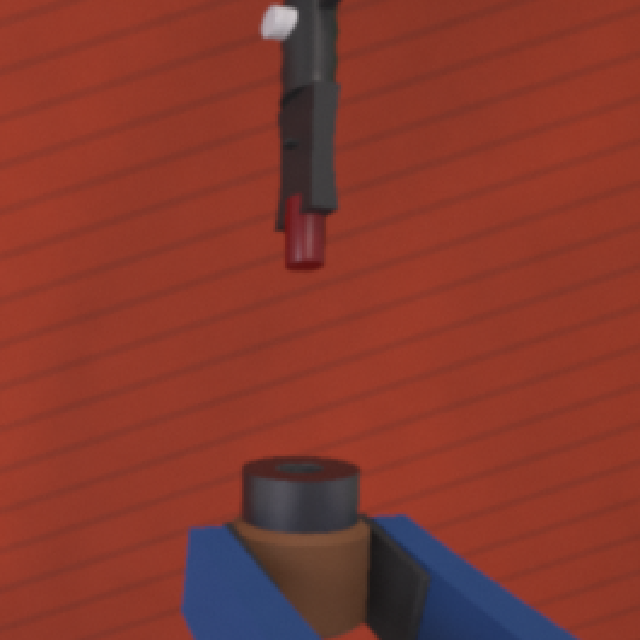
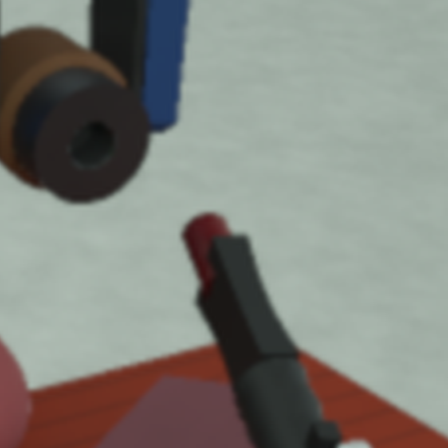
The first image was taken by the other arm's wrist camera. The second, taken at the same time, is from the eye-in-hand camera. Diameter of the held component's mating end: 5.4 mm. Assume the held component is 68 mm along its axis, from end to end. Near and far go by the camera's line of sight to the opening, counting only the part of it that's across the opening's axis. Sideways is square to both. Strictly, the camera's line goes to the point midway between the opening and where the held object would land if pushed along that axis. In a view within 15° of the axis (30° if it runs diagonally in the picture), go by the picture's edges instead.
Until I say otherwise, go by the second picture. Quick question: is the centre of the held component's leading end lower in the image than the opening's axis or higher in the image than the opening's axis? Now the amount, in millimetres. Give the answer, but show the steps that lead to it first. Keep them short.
Leading end at [203, 229], opening at [93, 145]
Gap along the axis ≈ 29.6 mm
Pushed straight in, it lands at [93, 145]
Its miss has a component of 0.2 px toward the top of the picture
Scale that way ≈ 7.87 px/mm
Offset = 0.2 / 7.87 = 0.0 mm
Final answer: 0.0 mm
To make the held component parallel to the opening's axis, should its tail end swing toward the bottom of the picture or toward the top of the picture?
Up
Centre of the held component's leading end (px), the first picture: [304, 266]
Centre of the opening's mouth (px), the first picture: [299, 468]
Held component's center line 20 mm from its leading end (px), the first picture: [307, 132]
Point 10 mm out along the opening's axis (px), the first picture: [301, 402]
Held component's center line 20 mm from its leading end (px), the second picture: [255, 353]
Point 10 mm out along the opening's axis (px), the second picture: [127, 171]
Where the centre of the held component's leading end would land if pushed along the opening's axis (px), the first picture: [299, 468]
